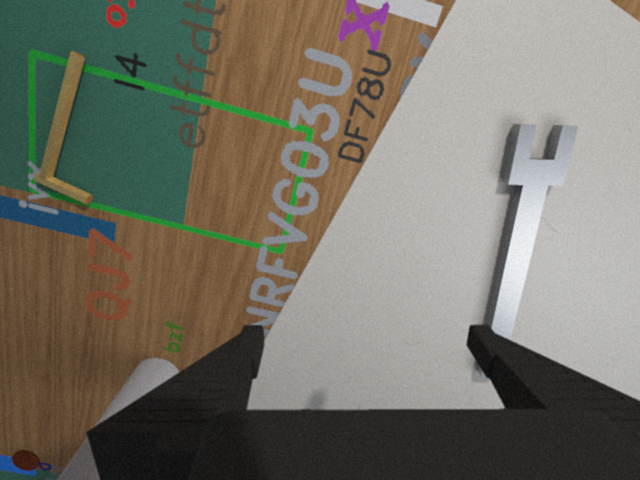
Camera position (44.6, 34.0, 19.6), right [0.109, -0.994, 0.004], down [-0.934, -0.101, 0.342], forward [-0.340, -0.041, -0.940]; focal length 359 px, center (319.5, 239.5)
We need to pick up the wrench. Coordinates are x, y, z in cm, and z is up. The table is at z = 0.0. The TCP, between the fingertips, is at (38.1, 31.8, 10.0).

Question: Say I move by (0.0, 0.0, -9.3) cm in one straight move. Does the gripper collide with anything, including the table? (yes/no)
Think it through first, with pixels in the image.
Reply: Path of the gripper's tip: (365, 335) to (345, 236)
Height above the table: 10.0 cm to 0.6 cm
Nothing is in the way.
Answer: no
